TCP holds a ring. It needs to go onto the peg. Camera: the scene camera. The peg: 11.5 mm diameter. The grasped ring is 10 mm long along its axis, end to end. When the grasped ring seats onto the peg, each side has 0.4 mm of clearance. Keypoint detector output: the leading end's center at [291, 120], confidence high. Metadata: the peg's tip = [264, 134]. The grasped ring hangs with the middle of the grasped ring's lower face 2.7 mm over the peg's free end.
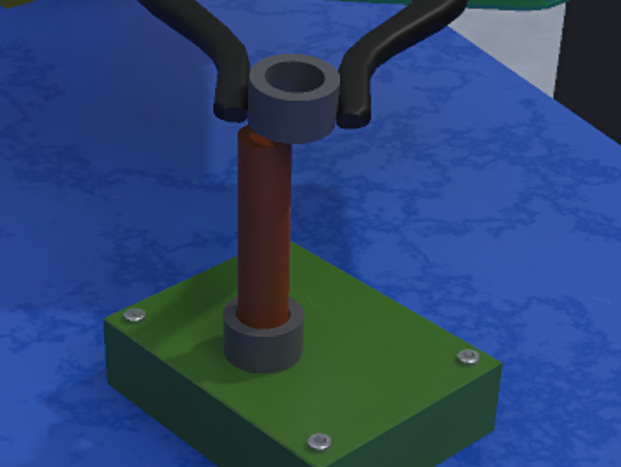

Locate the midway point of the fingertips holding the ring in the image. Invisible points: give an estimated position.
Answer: [291, 118]
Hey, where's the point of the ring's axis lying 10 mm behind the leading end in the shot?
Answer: [294, 77]
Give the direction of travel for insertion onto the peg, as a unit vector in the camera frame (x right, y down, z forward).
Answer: [0.02, 0.79, 0.61]
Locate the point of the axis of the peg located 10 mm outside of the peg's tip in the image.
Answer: [265, 90]
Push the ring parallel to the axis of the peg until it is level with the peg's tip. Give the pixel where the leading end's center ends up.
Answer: [291, 132]
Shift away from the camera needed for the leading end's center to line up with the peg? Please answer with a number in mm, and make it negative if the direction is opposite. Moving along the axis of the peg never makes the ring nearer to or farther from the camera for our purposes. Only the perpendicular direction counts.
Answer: -1
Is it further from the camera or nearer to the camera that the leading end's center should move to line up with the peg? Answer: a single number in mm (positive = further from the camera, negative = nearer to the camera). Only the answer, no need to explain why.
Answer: -1
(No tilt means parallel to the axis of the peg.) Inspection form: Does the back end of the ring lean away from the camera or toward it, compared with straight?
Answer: The back end leans 5° toward the camera.
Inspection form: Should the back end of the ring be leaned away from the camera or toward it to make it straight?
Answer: The back end should be leaned 5° away from the camera.
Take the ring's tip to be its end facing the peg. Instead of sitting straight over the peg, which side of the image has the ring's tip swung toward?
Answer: Left
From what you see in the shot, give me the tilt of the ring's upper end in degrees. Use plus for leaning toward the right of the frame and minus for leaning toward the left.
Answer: 3°
